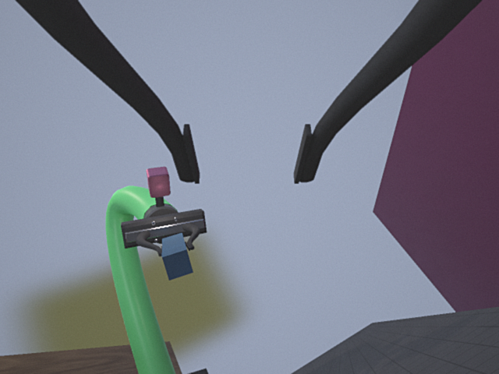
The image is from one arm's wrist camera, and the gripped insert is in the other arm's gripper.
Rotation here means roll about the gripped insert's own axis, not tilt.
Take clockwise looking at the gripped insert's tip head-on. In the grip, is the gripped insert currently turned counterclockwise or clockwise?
counterclockwise
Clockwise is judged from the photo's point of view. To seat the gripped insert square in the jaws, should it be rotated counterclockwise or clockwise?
clockwise
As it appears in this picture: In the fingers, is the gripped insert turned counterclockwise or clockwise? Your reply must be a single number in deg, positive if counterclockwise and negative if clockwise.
8
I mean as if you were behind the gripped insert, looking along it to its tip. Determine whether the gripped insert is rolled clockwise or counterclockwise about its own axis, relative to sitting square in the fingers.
clockwise
